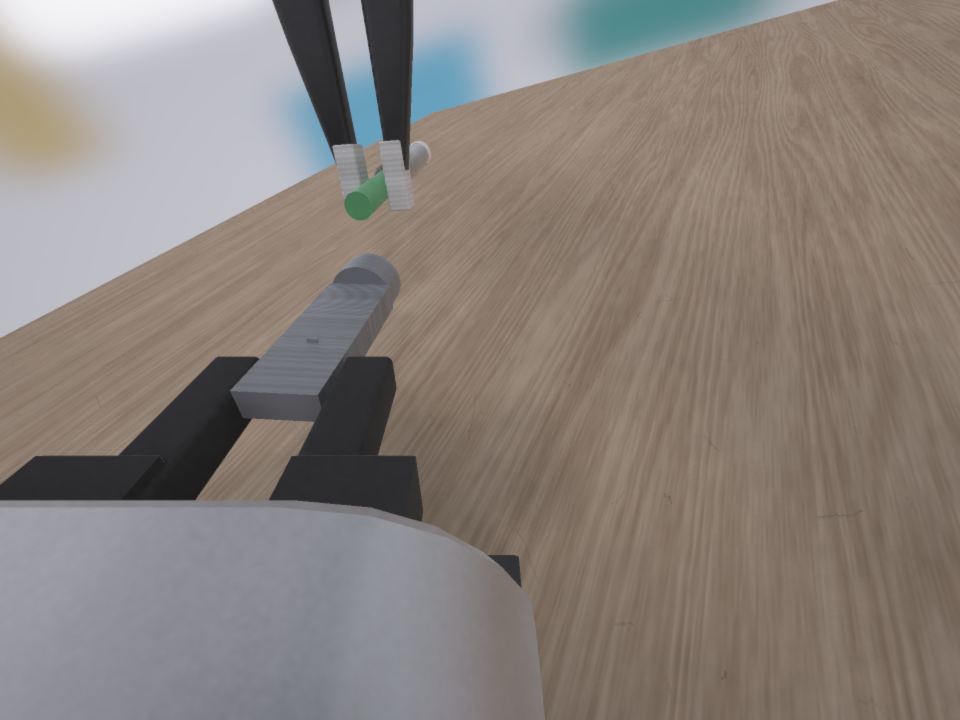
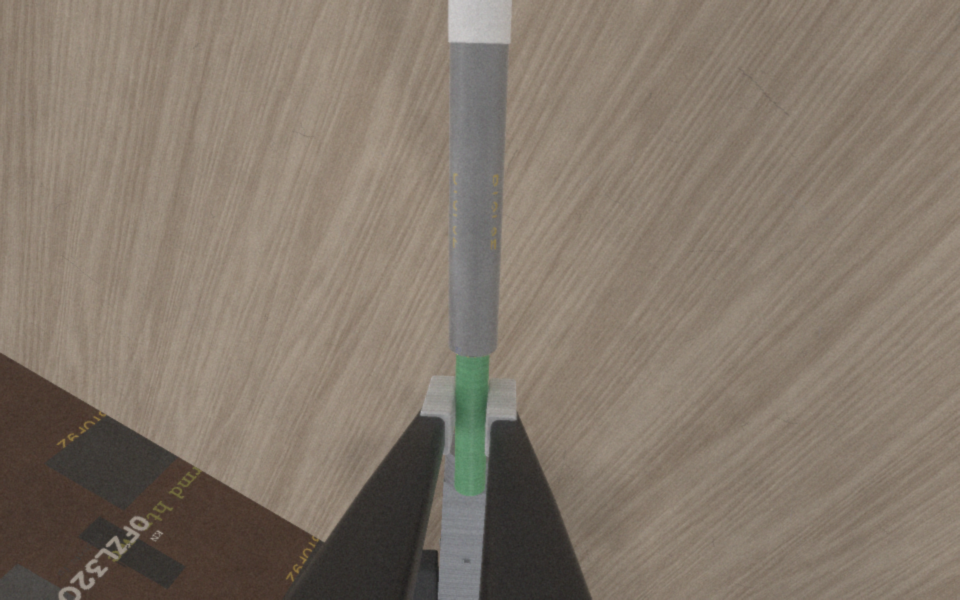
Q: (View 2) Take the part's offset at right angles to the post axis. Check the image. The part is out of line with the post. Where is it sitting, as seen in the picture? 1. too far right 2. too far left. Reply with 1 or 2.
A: 1
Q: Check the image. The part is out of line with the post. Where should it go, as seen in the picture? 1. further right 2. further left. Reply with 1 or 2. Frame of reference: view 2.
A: 2
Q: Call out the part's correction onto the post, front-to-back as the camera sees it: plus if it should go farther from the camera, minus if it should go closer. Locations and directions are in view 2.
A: -26 mm
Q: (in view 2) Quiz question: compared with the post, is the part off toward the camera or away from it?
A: Away from it
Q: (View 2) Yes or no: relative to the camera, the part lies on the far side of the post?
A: Yes
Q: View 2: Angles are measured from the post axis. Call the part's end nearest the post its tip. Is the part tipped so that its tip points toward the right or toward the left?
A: Its tip points toward the right.
